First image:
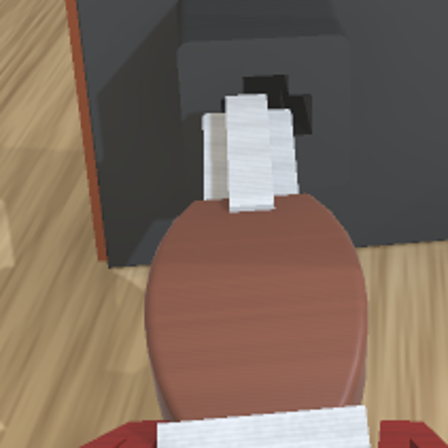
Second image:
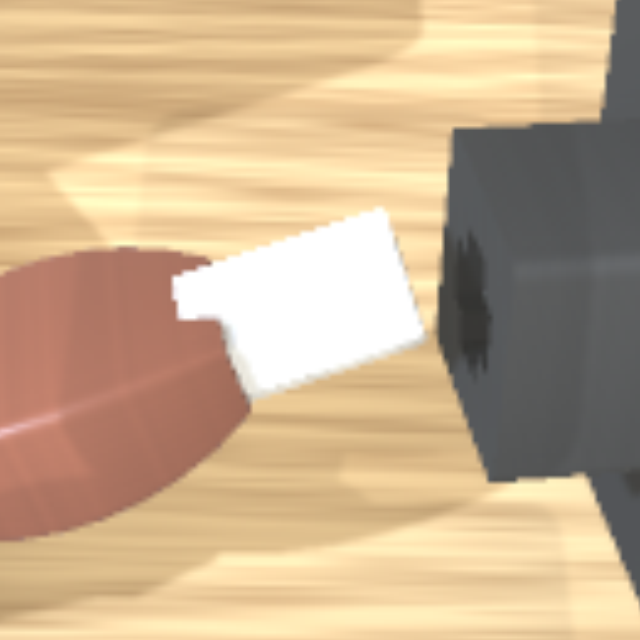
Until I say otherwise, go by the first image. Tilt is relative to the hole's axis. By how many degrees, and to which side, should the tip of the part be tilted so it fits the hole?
4° to the left
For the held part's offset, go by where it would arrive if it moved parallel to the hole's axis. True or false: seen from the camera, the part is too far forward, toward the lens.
True
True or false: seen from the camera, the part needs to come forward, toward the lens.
False
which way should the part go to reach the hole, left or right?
right
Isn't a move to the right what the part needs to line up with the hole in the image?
Yes
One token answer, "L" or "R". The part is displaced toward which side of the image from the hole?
L
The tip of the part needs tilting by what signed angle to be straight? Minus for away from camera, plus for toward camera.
-19°
